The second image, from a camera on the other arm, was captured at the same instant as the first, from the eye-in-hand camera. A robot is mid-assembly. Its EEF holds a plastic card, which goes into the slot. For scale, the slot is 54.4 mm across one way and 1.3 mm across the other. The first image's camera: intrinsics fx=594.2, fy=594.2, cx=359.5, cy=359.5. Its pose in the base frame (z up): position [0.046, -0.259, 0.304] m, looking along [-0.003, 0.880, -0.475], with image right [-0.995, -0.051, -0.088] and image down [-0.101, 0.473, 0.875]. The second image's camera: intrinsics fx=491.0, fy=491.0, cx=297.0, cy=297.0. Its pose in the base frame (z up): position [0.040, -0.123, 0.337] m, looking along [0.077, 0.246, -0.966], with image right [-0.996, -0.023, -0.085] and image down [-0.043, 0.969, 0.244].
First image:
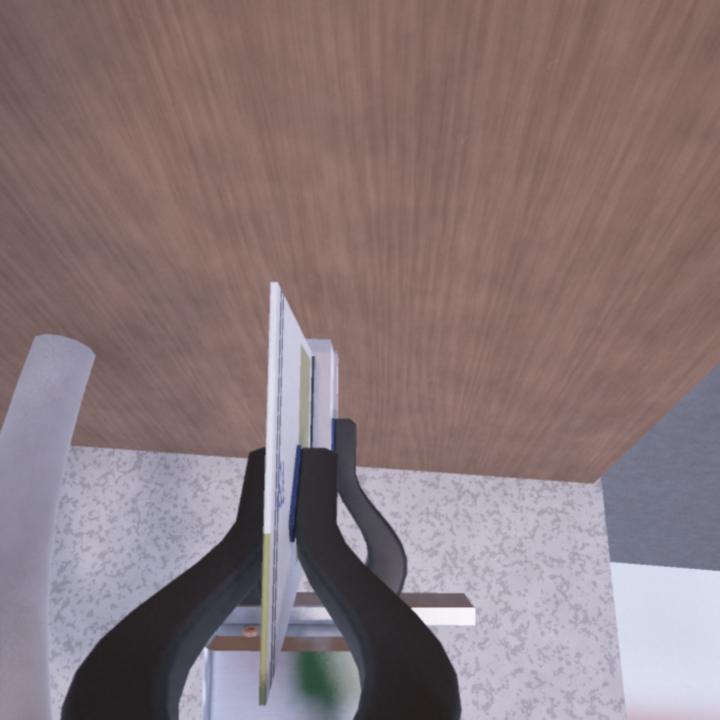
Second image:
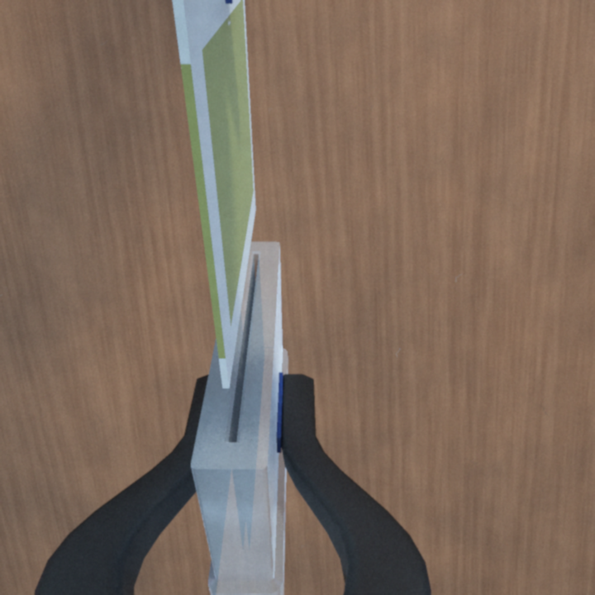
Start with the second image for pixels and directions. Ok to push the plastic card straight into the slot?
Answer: Yes. It's lined up and straight, so slide it straight in.
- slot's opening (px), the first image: (310, 448)
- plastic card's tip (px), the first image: (308, 450)
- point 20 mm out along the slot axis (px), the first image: (305, 451)
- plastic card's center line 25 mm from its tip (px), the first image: (301, 456)
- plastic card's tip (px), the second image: (243, 278)
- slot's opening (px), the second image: (246, 325)
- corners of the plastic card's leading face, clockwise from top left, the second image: (251, 213), (255, 213), (230, 382), (224, 381)
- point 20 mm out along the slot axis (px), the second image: (239, 235)
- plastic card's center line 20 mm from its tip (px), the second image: (235, 174)
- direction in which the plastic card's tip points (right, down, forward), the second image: [0.00, 0.80, 0.60]
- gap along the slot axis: 11 mm
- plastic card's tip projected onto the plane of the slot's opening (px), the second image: (247, 325)
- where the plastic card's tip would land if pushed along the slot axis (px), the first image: (310, 448)
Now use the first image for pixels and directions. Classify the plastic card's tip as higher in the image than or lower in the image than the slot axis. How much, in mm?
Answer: 0 mm
